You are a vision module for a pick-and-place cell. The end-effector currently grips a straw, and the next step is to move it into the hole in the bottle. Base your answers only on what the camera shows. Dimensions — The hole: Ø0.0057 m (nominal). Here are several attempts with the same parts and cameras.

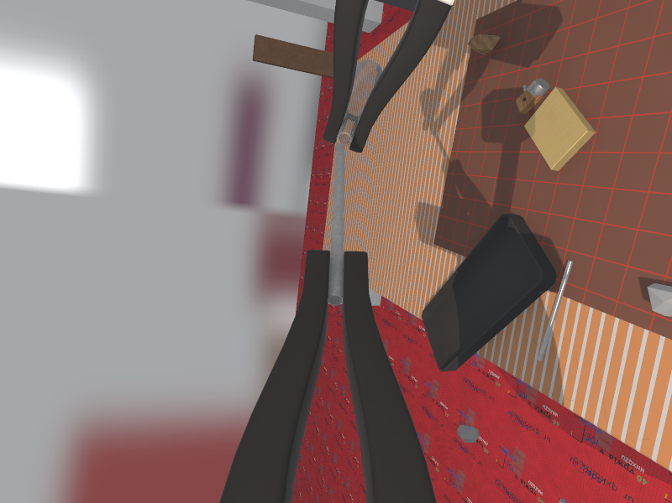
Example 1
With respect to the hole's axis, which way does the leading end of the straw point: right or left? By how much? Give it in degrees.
left, 8 degrees
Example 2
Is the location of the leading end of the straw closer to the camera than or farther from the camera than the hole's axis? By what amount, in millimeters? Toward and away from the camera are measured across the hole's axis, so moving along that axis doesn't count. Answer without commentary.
closer, 1.6 mm
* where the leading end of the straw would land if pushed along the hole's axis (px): [344, 136]
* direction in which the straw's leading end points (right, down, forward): [0.02, -0.63, 0.78]
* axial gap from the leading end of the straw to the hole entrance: 12.7 mm

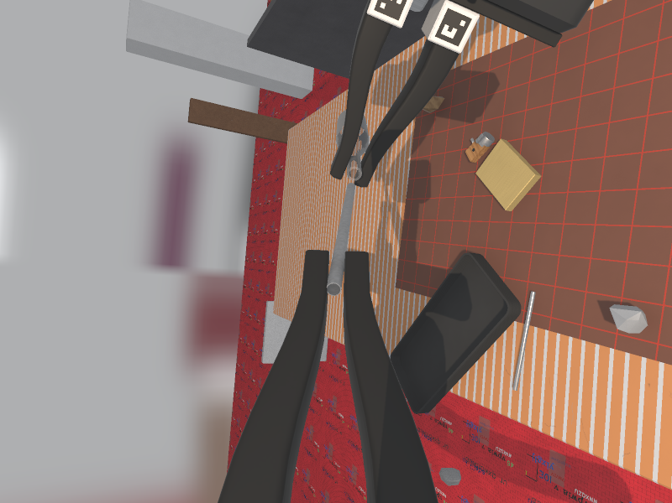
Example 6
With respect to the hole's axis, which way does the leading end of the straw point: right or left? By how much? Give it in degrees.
right, 3 degrees
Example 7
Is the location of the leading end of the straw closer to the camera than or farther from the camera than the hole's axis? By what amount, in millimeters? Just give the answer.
farther, 2.1 mm
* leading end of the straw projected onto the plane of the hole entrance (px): [350, 177]
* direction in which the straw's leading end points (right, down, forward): [0.08, -0.42, 0.90]
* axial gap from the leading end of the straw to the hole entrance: 13.6 mm

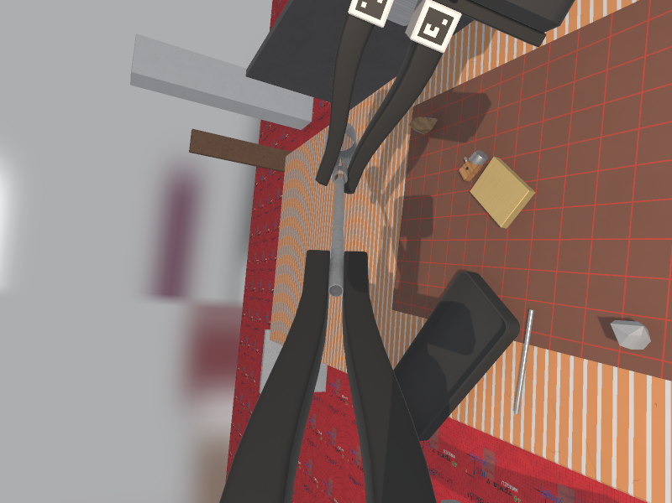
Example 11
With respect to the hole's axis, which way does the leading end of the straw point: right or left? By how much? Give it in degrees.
0 degrees
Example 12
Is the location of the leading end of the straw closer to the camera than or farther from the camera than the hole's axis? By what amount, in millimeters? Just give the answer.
0.0 mm
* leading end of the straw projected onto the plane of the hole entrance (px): [339, 178]
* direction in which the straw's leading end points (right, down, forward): [0.02, -0.45, 0.89]
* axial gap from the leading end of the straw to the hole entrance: 6.0 mm

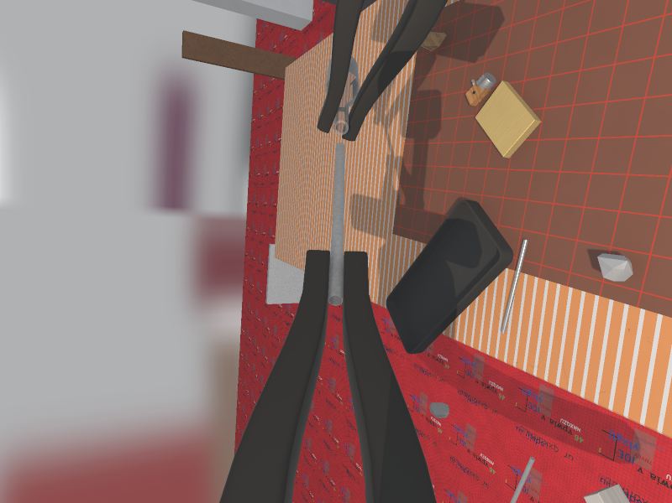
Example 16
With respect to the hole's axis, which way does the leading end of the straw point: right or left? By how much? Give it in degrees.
0 degrees
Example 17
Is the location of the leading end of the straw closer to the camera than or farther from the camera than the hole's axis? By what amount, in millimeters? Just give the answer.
0.0 mm
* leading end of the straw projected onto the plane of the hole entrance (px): [341, 127]
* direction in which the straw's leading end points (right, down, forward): [0.02, -0.63, 0.78]
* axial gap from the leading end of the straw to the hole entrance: 23.5 mm
